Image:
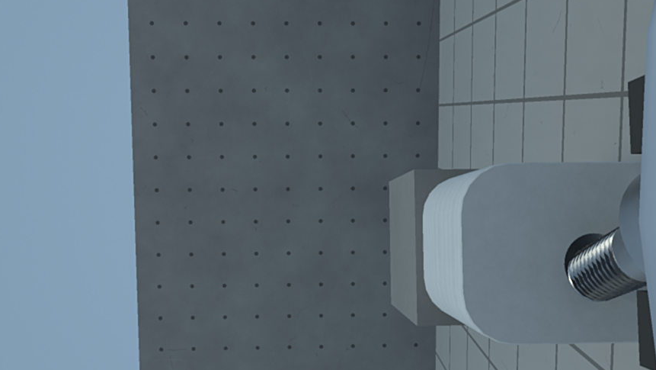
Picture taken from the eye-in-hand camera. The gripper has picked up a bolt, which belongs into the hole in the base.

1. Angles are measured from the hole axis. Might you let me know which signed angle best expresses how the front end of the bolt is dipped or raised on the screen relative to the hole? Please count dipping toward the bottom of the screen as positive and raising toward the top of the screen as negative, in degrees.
+15.9°
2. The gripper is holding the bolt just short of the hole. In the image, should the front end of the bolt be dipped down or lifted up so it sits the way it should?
up
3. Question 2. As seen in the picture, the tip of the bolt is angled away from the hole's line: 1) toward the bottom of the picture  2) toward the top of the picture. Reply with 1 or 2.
1
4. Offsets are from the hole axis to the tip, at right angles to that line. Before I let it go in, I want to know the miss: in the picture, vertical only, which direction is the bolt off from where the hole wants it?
Down
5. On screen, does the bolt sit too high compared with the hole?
No
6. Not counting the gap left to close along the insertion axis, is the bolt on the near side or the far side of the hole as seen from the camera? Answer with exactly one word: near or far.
near
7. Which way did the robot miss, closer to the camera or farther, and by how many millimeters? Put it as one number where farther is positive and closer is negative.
-1.2 mm
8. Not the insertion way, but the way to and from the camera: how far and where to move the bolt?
1.2 mm farther from the camera
